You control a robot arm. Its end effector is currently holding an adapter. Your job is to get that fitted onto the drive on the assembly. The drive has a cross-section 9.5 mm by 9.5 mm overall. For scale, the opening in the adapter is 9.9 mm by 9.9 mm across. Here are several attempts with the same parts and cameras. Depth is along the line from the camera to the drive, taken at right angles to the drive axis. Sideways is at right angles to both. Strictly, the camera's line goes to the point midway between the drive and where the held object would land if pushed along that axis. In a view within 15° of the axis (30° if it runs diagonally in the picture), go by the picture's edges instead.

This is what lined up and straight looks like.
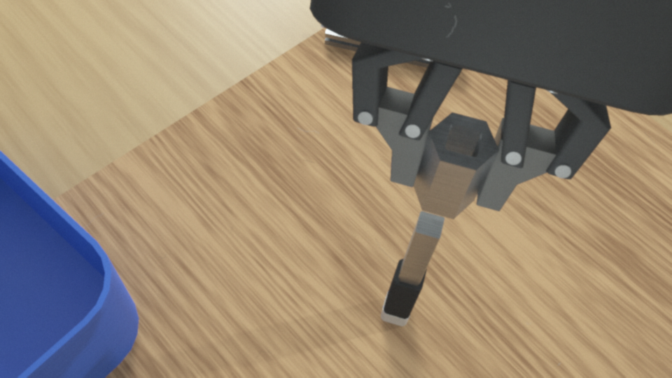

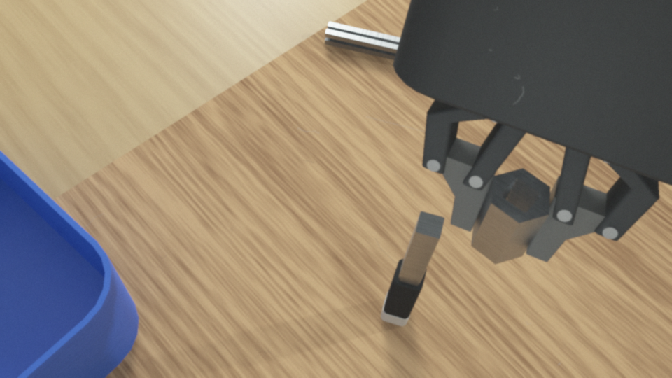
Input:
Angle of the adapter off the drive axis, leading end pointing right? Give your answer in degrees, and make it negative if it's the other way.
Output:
2

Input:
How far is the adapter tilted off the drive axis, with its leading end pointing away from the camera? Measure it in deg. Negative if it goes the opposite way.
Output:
-1

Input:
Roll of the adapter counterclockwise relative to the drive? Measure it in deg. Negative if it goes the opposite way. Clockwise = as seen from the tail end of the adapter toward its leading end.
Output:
-26
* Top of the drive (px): (430, 224)
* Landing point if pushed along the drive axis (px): (496, 241)
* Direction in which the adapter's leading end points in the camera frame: [-0.04, 0.52, 0.85]

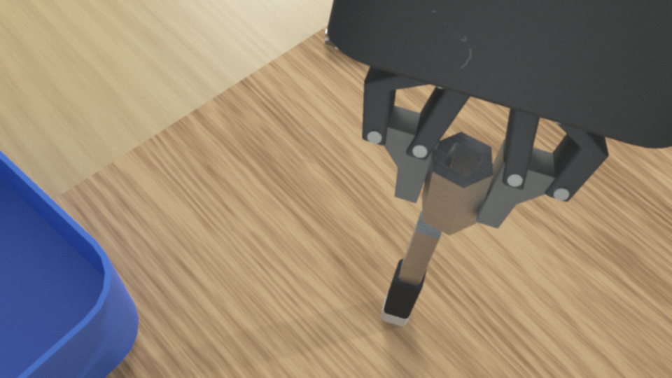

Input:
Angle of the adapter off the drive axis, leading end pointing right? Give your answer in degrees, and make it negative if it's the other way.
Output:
4

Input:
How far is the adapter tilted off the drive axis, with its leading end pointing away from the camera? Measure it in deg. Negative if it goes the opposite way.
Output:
0

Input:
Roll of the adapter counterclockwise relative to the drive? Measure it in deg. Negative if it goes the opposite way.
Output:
-18
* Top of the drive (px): (430, 224)
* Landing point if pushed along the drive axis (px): (440, 227)
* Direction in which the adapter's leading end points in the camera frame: [0.00, 0.53, 0.85]

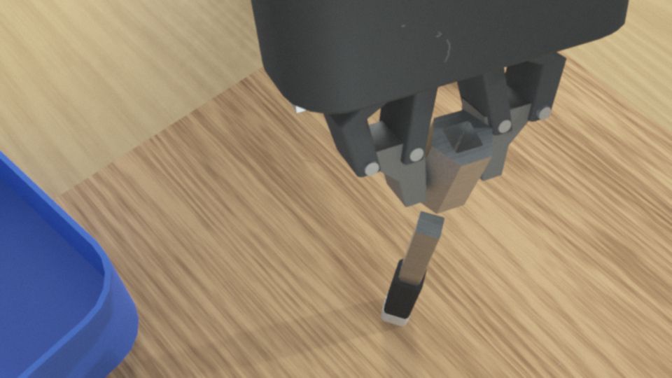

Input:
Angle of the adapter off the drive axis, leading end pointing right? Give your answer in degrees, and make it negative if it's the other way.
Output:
-3

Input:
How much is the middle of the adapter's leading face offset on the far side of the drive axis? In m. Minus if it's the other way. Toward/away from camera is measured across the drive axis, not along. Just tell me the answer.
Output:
0.0036
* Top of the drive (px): (430, 224)
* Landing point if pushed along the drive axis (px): (427, 214)
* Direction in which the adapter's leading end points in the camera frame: [-0.11, 0.50, 0.86]
